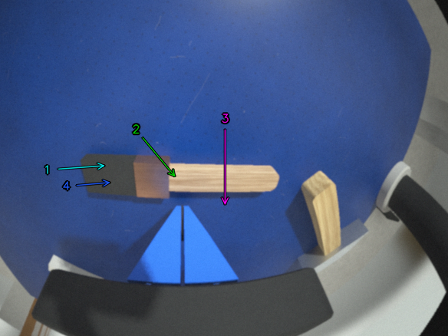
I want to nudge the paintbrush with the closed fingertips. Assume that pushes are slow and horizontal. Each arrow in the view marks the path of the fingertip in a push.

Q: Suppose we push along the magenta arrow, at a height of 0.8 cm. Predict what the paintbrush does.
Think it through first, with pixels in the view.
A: The push goes from (225, 129) to (225, 203).
In the view, it goes mostly down.
The center of mass is at (170, 177).
The push's line passes right of the center of mass.
Pushing down, right of the center of mass, turns it clockwise.
Answer: It slides, and turns clockwise by about 25° (seen from above).
